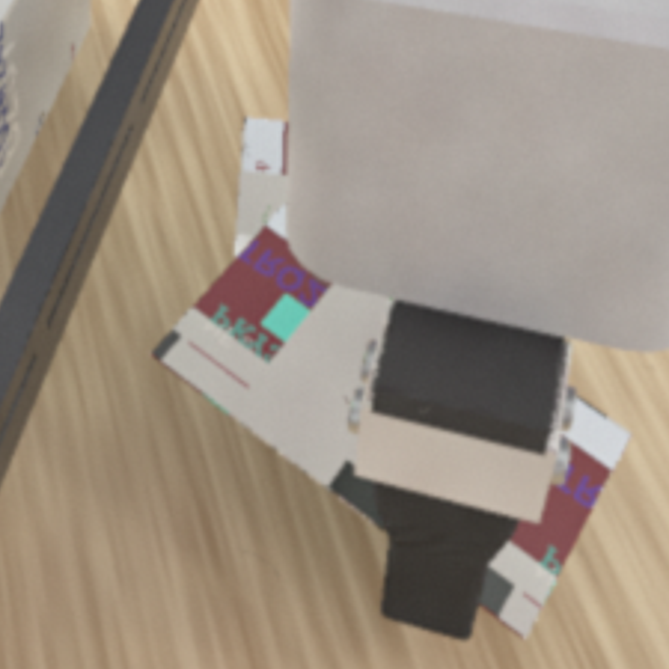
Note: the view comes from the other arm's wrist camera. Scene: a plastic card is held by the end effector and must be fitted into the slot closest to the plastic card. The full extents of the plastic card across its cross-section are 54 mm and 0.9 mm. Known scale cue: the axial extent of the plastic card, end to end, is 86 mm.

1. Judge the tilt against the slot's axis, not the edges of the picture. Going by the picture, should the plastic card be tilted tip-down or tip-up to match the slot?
tip-down

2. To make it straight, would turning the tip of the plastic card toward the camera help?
Yes

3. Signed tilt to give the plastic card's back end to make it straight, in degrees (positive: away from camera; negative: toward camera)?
+5°

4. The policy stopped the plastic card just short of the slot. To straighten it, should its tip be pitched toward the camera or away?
Its tip should be pitched toward the camera.

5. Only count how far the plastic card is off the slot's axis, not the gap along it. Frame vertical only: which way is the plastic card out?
Toward the bottom

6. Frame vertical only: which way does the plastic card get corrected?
Toward the top

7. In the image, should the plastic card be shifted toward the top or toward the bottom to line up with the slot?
Toward the top
